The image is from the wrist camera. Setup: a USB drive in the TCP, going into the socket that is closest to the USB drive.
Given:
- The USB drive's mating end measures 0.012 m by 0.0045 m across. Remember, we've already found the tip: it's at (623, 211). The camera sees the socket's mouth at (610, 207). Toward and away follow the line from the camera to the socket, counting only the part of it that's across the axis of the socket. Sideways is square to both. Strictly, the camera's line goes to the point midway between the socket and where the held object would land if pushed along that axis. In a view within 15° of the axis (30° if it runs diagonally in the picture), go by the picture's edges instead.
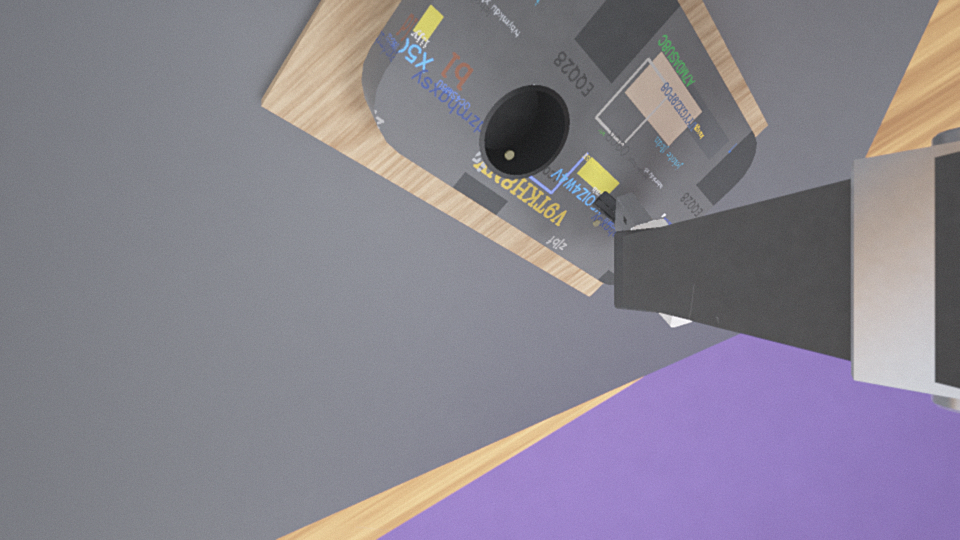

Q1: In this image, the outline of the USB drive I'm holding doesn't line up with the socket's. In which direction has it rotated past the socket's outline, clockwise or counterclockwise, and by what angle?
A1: Clockwise, 34°.

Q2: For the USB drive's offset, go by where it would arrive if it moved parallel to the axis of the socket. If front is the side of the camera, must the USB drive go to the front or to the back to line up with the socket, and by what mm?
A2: To the front, 1.6 mm.

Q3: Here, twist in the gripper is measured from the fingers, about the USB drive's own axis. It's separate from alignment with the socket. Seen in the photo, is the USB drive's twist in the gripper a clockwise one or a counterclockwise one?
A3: It's a counterclockwise twist.

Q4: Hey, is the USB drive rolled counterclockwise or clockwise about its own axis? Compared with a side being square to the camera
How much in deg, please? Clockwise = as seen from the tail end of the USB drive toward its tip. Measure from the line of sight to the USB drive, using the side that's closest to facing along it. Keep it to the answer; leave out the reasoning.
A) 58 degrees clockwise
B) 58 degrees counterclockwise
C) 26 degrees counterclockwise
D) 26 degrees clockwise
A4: D

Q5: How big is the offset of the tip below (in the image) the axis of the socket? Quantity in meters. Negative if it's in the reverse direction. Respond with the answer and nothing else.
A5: -0.0017

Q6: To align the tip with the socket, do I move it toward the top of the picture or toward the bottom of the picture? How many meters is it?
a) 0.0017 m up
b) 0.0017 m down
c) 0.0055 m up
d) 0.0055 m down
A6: b

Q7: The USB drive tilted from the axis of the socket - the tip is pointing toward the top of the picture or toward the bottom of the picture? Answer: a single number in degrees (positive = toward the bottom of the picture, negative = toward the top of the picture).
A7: -9

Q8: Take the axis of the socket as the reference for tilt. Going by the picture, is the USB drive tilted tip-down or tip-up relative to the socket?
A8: tip-up

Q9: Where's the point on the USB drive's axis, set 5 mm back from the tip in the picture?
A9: (631, 223)

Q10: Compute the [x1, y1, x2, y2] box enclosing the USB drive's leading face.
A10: [614, 191, 632, 229]

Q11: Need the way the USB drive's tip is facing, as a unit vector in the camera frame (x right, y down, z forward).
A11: [-0.23, -0.71, 0.66]

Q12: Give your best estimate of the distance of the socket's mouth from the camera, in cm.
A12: 12.9 cm

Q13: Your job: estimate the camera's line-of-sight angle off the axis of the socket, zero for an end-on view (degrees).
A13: 48 degrees

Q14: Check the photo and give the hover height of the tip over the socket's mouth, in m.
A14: 0.0025 m

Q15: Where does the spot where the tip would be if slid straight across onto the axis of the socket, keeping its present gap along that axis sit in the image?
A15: (615, 213)

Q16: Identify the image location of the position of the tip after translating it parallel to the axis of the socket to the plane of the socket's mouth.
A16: (617, 206)

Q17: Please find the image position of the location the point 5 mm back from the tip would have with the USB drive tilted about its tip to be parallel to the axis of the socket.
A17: (634, 221)
